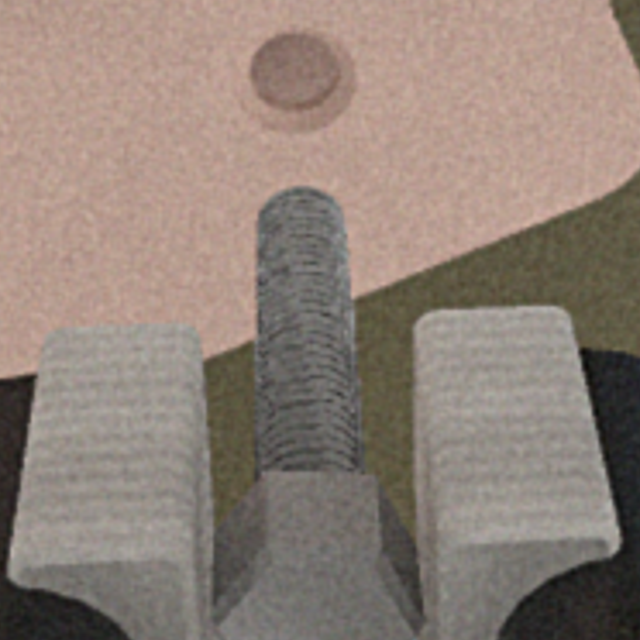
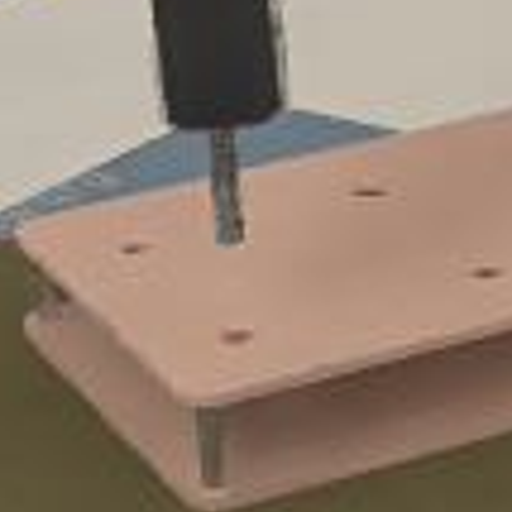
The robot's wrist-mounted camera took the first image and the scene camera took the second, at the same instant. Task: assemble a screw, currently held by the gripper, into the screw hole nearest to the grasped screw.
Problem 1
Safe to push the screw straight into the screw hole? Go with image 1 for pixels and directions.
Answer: Yes. It's lined up and straight, so push it straight in.
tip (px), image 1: (301, 222)
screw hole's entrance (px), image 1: (294, 80)
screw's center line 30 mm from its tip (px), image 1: (312, 540)
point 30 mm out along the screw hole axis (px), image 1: (302, 318)
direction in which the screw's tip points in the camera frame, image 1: [-0.06, -0.42, 0.91]
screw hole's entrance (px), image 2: (237, 332)
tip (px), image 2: (229, 240)
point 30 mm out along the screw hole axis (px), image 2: (226, 188)
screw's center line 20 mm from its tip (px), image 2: (222, 143)
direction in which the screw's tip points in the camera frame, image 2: [0.06, 0.96, 0.26]
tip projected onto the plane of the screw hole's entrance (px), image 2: (236, 332)
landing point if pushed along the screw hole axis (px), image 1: (296, 81)
